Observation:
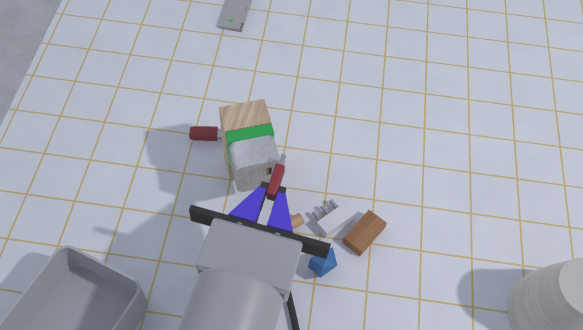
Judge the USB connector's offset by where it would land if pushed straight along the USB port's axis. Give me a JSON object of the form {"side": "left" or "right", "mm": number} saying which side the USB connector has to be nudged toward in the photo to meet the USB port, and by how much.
{"side": "left", "mm": 16.8}

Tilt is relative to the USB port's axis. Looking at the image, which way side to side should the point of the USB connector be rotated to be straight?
Left

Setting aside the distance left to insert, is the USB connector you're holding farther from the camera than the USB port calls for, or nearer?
Nearer

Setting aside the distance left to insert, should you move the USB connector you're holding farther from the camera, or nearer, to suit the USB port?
Farther

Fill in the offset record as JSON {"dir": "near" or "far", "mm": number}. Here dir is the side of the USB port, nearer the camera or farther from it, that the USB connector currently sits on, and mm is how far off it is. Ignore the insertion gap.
{"dir": "near", "mm": 21.3}
